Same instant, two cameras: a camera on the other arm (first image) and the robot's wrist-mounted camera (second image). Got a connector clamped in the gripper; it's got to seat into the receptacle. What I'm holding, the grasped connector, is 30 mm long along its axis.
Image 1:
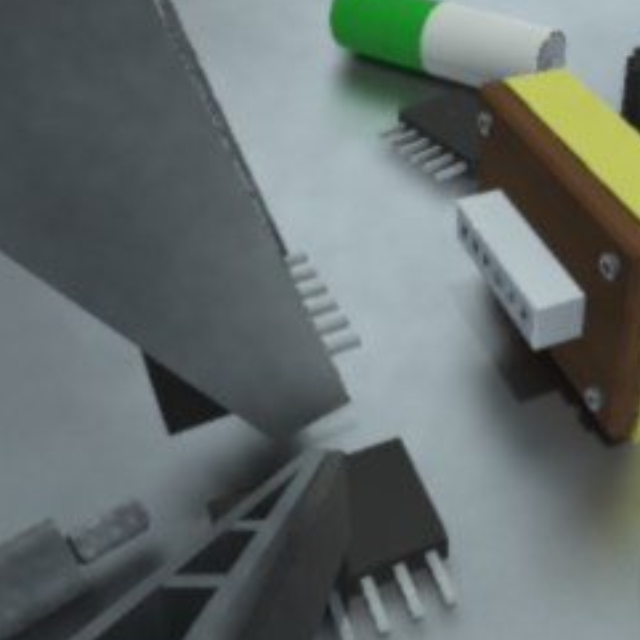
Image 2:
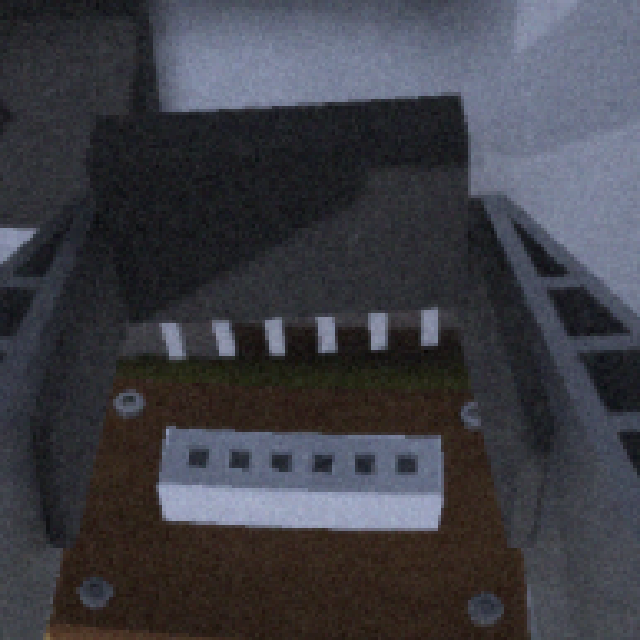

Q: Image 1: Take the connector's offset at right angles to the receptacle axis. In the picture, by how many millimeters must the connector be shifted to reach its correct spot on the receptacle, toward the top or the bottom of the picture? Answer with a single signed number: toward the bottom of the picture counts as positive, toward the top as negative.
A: +3 mm
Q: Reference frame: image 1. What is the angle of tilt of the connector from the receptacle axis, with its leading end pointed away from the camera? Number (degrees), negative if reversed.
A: 3
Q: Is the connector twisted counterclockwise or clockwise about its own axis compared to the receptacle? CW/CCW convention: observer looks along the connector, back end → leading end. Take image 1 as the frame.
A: counterclockwise
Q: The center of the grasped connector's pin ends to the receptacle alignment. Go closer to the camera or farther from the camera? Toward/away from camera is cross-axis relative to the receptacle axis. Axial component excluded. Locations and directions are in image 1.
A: farther
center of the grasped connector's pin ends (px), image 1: [331, 295]
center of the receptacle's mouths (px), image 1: [492, 270]
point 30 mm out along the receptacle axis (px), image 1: [327, 315]
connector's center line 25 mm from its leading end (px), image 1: [175, 345]
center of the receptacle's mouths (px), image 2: [301, 462]
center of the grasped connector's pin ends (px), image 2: [303, 347]
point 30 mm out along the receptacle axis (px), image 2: [298, 312]
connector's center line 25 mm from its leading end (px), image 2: [280, 169]
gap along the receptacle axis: 29 mm
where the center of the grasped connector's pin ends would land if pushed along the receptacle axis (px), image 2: [305, 487]
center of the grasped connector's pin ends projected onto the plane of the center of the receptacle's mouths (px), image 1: [490, 253]
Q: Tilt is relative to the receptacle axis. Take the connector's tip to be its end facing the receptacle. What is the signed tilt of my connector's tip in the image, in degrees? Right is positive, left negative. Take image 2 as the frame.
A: 4°
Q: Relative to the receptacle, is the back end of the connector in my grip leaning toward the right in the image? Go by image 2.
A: No
